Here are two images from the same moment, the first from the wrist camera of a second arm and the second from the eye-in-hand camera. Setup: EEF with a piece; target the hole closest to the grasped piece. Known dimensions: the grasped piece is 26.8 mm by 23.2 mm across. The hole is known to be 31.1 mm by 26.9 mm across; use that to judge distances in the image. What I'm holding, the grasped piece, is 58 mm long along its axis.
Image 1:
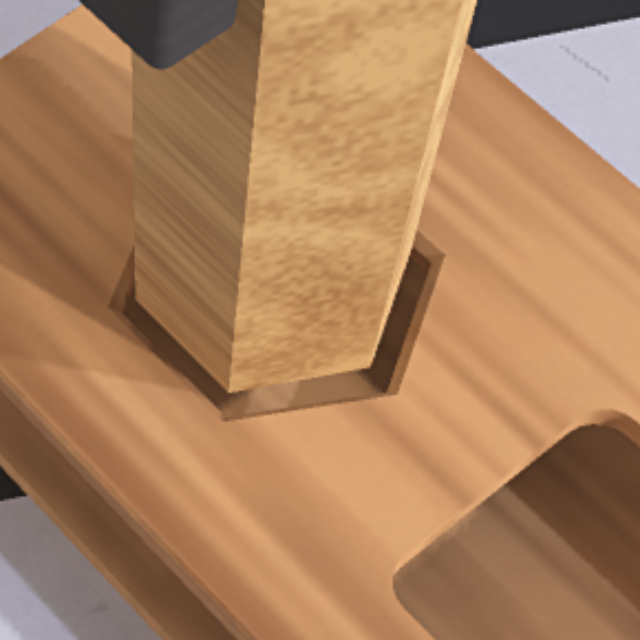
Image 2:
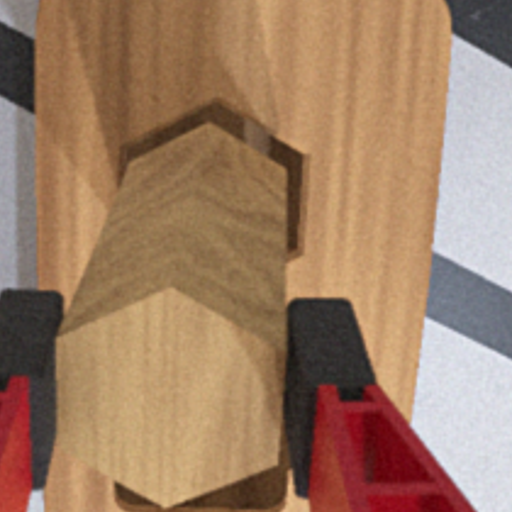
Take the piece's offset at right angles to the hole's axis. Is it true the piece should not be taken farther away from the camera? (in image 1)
No
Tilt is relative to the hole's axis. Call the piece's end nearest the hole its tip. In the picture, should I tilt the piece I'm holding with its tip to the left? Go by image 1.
Yes
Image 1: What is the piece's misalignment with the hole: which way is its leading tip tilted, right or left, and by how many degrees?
Right, 2 degrees
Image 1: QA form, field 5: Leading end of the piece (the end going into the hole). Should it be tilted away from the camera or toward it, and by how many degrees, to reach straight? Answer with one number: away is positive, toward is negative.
-3°
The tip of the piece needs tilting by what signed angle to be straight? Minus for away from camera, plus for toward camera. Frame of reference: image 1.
+3°
